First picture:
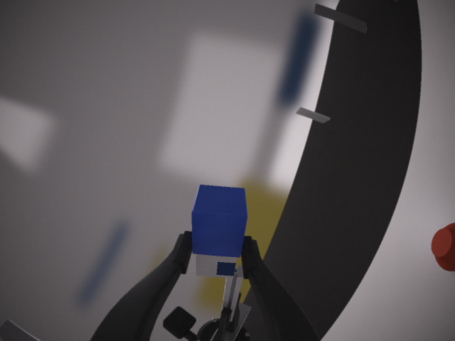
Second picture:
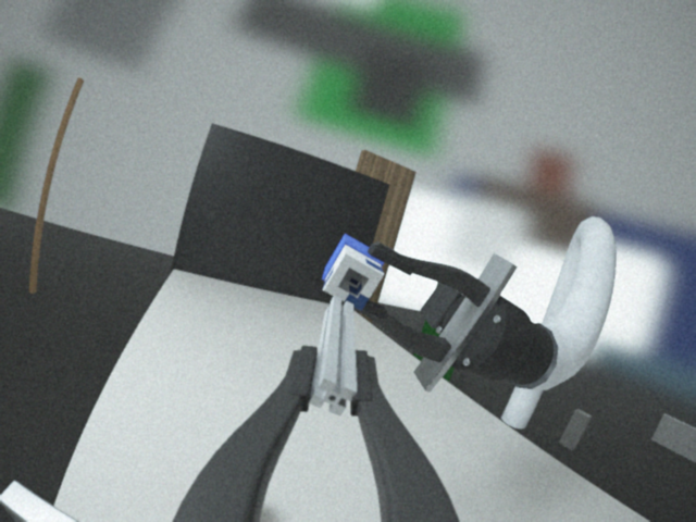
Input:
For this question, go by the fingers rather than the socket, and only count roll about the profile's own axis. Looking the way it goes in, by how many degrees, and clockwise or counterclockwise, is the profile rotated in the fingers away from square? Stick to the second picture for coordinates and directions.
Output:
It's rotated 22.4° clockwise away from square.
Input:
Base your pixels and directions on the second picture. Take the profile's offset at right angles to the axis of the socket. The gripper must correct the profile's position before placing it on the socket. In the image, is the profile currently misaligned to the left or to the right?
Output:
To the left
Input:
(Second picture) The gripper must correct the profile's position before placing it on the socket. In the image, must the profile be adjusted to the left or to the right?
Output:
To the right
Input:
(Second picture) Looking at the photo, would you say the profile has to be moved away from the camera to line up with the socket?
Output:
No
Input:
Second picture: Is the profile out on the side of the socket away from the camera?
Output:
Yes
